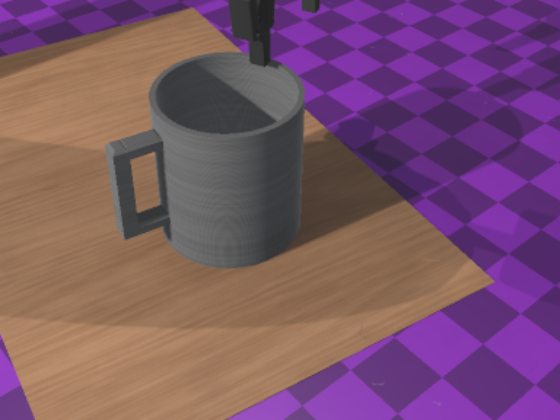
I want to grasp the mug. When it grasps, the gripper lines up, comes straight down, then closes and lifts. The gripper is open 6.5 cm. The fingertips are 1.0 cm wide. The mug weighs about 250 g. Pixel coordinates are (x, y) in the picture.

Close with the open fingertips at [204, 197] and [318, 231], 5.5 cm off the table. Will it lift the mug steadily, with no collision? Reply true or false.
false
